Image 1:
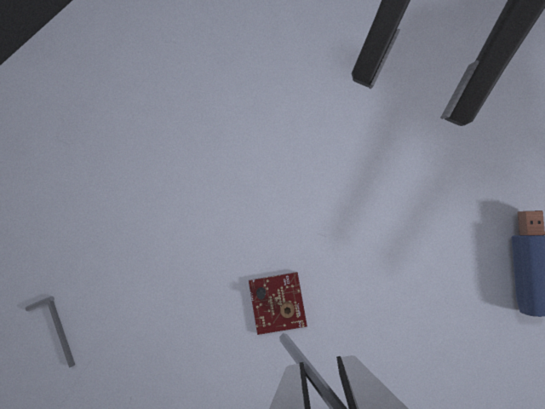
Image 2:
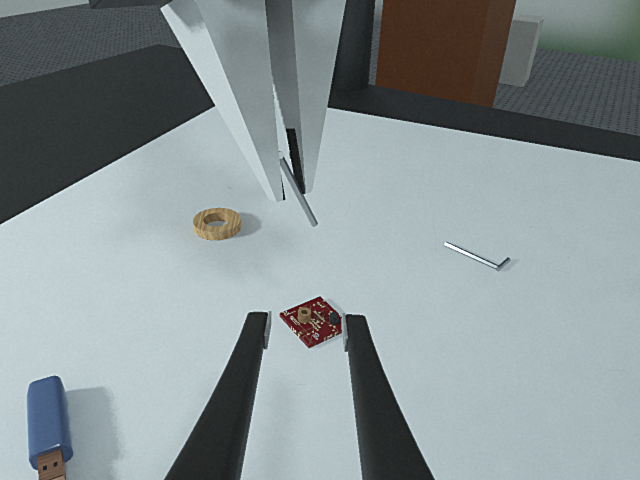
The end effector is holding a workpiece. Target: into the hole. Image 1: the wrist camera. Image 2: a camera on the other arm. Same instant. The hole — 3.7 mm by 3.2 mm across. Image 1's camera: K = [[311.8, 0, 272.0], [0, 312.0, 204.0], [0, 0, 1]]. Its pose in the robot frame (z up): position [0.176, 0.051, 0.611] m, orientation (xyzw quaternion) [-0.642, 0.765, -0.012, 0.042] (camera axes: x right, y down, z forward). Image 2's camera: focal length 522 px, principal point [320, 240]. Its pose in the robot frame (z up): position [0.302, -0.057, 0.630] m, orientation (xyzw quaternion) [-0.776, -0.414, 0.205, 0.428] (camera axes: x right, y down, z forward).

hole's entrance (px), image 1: [287, 310]
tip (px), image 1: [283, 337]
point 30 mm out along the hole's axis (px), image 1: [287, 330]
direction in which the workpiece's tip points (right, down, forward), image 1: [-0.35, -0.10, 0.93]
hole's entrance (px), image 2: [304, 311]
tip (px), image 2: [315, 224]
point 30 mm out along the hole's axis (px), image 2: [305, 264]
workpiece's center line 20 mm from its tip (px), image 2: [296, 188]
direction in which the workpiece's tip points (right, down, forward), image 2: [0.39, 0.76, 0.52]
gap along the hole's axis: 55.5 mm
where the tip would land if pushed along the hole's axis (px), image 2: [311, 318]
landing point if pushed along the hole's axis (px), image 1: [284, 298]

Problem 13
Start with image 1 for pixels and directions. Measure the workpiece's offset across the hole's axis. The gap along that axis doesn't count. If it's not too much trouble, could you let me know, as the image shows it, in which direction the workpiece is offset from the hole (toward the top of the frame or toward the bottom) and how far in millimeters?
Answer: Toward the top of the frame, 6.2 mm

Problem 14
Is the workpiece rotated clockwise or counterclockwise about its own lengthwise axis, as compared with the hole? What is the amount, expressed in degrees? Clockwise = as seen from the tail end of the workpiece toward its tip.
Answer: Hard to tell from this view: probably between 14 degrees clockwise and 23 degrees counterclockwise. A closer look or another angle would help.

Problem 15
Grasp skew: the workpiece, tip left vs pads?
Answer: yes

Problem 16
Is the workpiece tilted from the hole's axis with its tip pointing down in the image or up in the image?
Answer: up

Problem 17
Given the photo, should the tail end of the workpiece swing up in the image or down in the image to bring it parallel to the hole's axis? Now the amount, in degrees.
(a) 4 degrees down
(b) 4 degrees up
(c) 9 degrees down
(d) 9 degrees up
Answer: d

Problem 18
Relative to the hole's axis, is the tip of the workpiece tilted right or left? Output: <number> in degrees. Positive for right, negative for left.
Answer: -23

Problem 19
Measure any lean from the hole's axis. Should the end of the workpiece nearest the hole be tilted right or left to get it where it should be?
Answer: right
